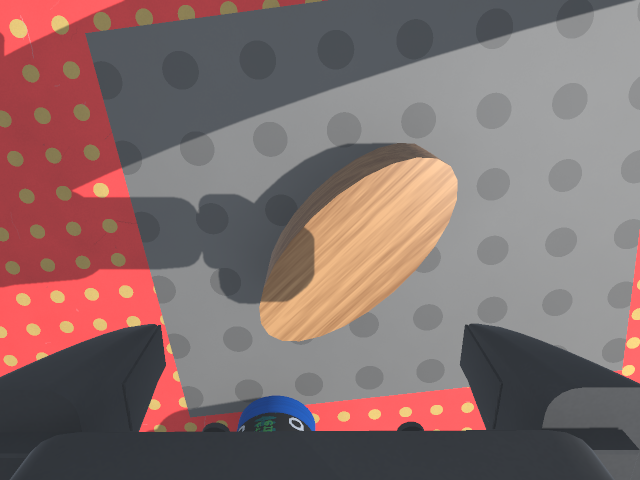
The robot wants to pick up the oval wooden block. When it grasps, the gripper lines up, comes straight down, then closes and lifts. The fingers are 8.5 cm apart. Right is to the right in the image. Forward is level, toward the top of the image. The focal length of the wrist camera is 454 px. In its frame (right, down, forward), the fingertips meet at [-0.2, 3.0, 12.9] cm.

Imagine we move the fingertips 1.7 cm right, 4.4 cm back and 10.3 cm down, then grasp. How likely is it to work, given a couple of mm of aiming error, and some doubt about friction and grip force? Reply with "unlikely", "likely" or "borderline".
unlikely

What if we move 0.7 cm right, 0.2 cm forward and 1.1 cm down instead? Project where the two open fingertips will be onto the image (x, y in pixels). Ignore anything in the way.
[196, 320] and [472, 319]

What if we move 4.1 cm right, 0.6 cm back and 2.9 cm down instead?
[310, 312] and [552, 312]

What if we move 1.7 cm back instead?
[170, 395] and [455, 394]

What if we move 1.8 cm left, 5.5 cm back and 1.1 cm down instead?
[139, 465] and [383, 464]
